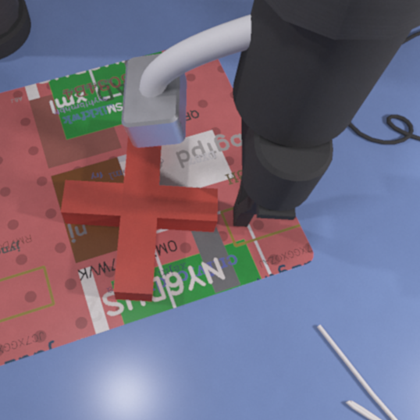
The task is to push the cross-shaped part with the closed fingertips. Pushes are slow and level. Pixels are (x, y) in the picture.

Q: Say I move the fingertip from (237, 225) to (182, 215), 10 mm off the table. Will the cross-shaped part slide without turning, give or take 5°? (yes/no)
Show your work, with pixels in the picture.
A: In the picture, it goes mostly left.
The center of mass is at (140, 206).
The push's line passes through the center of mass.
Pushing left, through the center of mass, slides it with almost no turn.
Answer: yes
